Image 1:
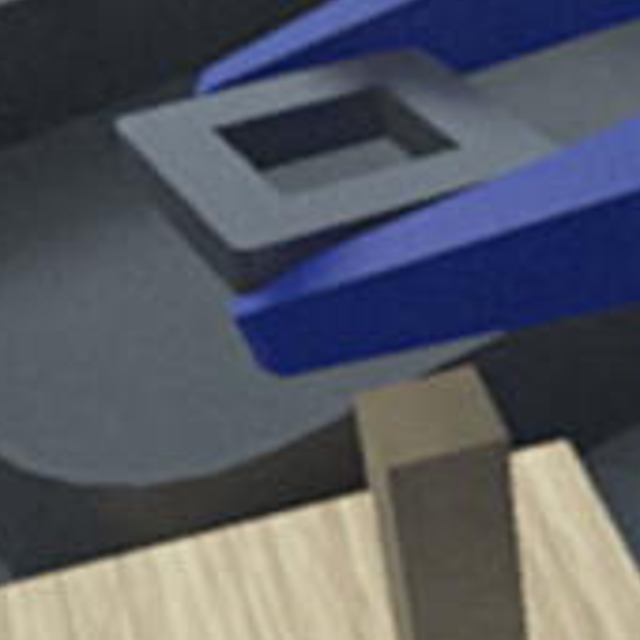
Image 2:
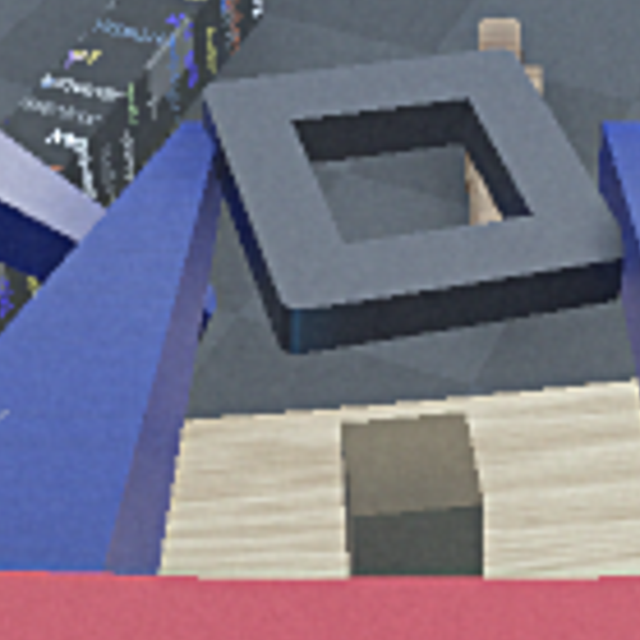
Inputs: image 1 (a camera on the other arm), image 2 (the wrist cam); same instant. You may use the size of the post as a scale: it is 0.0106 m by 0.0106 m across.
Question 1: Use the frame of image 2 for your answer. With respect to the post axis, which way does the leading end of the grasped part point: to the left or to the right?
Left
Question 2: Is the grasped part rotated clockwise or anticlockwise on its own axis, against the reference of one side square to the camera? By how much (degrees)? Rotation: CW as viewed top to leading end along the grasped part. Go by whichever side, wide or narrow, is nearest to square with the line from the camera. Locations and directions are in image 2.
Anticlockwise, 22°
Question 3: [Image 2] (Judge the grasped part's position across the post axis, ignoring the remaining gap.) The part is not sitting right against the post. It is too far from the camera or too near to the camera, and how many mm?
Too far from the camera, by 4.3 mm.
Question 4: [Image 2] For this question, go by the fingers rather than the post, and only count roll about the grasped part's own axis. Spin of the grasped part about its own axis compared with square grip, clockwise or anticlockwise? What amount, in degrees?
Anticlockwise, 18°
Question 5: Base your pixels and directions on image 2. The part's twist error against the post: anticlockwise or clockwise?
The twist error is anticlockwise.
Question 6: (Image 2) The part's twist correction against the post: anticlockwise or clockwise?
The twist correction is clockwise.
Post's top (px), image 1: (430, 415)
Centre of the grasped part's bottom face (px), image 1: (342, 194)
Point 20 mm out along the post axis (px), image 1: (402, 213)
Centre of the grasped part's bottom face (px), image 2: (403, 214)
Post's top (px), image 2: (410, 462)
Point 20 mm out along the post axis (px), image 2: (408, 279)
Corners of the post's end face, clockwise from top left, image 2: (340, 422), (466, 411), (484, 504), (352, 516)
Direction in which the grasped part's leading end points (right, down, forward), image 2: [-0.08, 0.83, 0.56]
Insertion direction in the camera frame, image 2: [0.01, 0.85, 0.53]
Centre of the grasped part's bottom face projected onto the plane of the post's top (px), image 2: (406, 424)
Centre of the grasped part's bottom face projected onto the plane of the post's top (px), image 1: (379, 427)
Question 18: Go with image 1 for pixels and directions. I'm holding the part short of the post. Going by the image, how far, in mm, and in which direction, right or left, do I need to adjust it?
4.3 mm, right
